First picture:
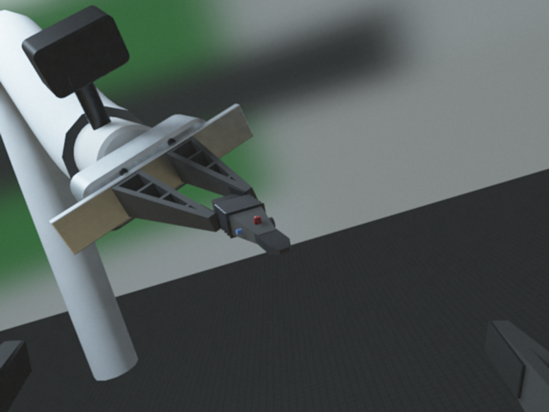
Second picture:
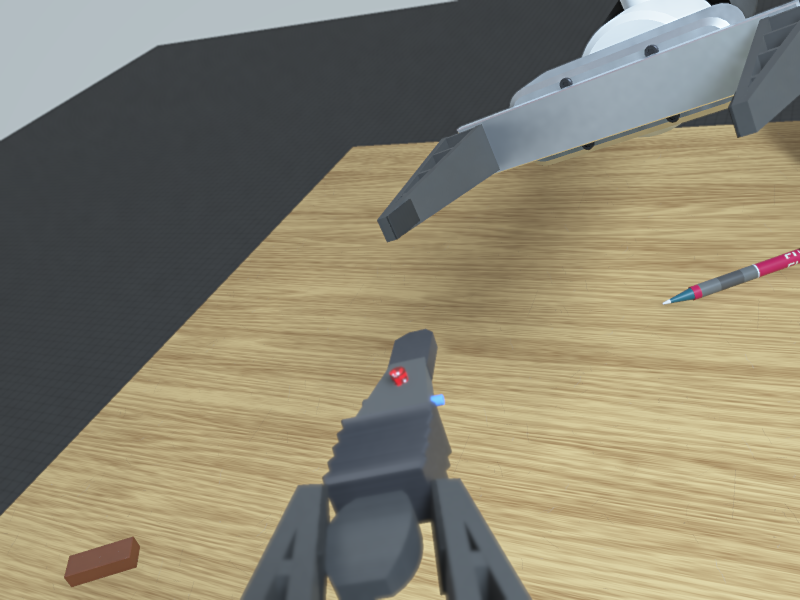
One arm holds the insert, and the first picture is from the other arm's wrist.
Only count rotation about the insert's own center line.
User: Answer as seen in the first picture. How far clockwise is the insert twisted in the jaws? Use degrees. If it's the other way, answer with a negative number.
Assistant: 16.7

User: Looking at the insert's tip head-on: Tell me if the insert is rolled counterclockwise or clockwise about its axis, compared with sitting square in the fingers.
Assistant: clockwise
